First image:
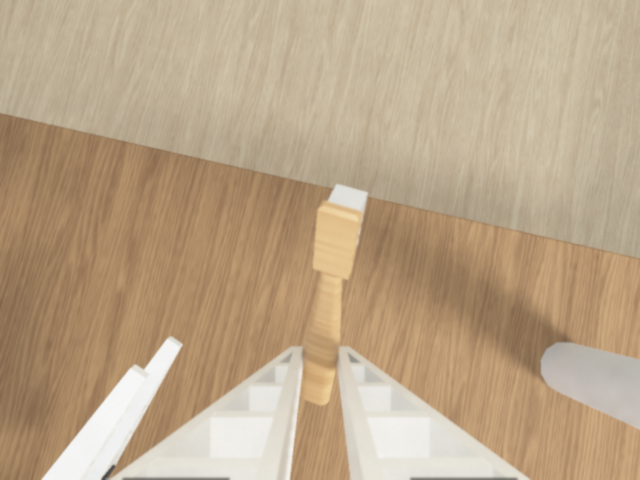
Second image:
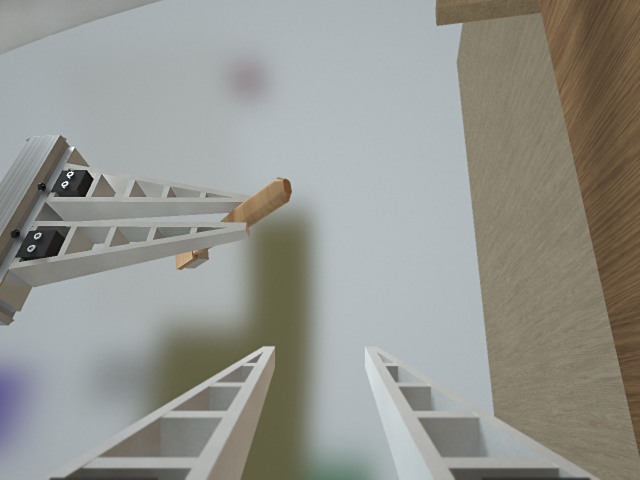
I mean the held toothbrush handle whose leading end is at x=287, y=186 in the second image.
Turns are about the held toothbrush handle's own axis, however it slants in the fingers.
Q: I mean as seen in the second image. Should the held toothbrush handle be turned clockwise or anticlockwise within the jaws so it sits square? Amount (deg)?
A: clockwise, 20°
